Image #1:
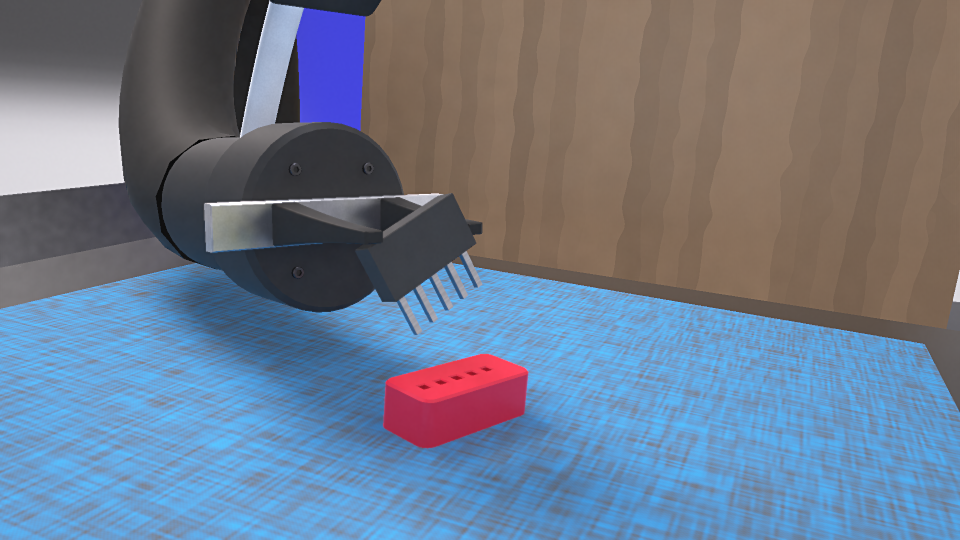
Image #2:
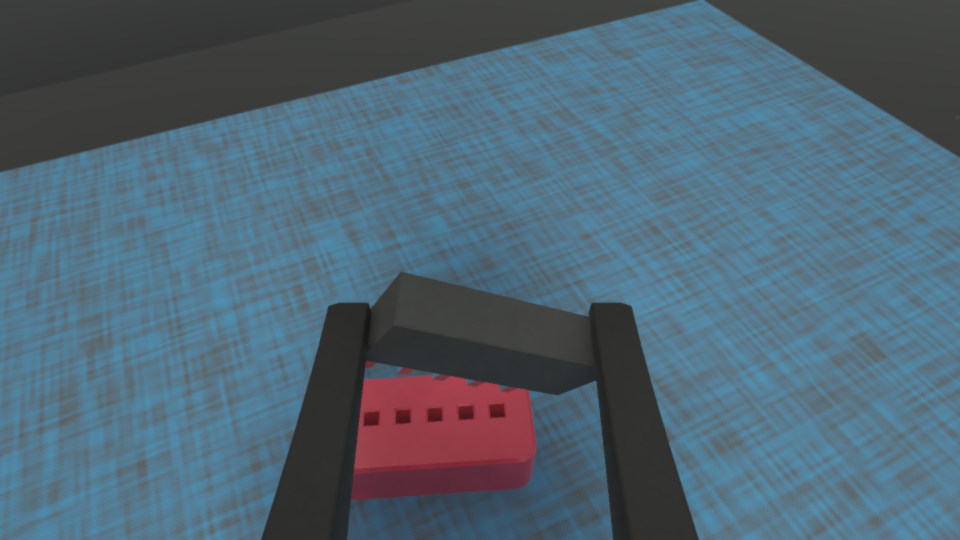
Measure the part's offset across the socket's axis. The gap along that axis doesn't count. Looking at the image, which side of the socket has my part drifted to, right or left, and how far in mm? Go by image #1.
Left, 4.6 mm
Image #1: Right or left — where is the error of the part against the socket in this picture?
Left
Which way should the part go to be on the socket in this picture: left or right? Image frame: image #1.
right
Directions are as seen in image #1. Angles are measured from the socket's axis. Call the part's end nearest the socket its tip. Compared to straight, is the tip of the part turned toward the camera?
No
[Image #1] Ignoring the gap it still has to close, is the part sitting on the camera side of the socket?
No
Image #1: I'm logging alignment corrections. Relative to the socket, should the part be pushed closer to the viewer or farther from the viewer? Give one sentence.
It should be pushed closer to the viewer.
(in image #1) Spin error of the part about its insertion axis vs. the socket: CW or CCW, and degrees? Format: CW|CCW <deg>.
CW 4
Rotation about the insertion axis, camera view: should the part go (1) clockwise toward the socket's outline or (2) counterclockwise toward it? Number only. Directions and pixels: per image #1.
2
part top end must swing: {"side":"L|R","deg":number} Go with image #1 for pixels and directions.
{"side":"R","deg":29}
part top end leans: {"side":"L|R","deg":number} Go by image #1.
{"side":"L","deg":29}
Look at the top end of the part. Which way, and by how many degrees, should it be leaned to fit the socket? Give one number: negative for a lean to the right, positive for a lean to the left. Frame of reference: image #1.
-29°
